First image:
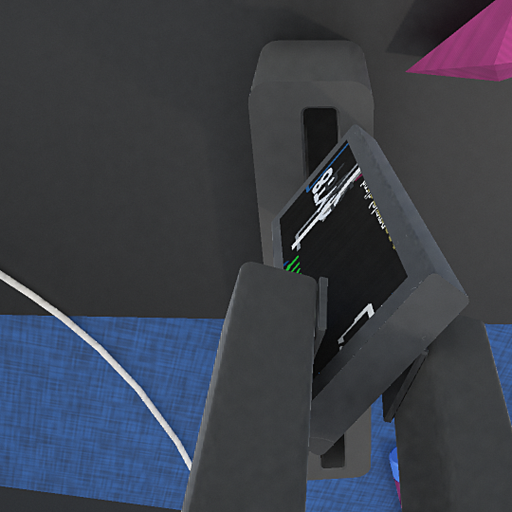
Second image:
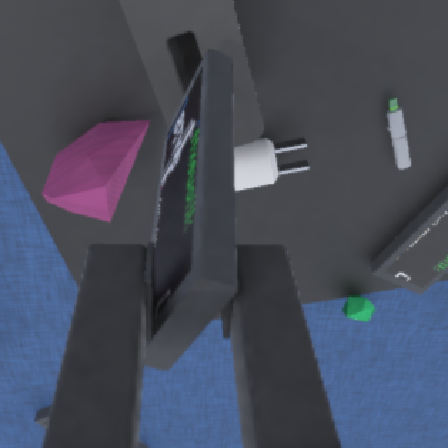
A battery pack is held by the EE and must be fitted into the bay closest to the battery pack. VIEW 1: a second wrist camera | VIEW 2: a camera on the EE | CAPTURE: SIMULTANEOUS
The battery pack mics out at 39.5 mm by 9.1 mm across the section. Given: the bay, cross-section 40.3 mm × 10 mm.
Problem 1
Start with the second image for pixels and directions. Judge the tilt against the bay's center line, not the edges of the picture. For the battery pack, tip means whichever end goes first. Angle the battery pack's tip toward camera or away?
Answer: away
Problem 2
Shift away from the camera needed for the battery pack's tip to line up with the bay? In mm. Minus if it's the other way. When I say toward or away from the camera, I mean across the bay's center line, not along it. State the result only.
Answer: 0
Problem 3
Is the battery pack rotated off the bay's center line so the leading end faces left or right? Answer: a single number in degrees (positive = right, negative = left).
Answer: +3
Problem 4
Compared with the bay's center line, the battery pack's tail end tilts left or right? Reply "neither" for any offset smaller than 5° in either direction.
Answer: neither
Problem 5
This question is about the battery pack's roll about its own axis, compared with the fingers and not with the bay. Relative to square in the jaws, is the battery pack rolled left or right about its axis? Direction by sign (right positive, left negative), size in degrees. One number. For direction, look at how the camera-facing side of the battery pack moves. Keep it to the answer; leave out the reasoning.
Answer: +22
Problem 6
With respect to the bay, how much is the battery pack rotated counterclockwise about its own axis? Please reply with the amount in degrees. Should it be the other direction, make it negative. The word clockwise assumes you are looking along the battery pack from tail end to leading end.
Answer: -41
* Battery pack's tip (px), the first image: (323, 183)
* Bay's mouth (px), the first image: (322, 172)
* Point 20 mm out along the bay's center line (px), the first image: (322, 203)
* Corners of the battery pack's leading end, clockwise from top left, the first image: (354, 122), (378, 142), (293, 241), (269, 224)
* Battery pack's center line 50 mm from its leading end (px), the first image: (343, 256)
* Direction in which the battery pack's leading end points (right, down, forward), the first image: [-0.18, -0.43, 0.89]
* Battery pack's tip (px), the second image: (196, 98)
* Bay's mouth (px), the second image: (196, 88)
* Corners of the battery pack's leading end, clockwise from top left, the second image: (208, 46), (233, 58), (186, 143), (164, 134)
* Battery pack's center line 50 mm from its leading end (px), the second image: (190, 195)
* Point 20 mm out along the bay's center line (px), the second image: (197, 112)
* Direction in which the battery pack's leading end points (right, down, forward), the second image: [0.01, -0.72, 0.70]
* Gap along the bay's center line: 8 mm
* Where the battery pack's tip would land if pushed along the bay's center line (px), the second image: (196, 89)
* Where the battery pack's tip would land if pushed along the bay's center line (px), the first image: (323, 171)
